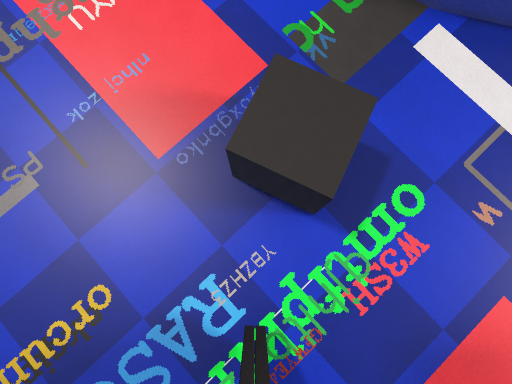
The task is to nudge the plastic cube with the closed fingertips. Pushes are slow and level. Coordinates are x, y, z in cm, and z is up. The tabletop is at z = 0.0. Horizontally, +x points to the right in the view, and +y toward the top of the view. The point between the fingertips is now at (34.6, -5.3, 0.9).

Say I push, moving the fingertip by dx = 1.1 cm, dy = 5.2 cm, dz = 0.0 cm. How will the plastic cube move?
It slides along with almost no turn.
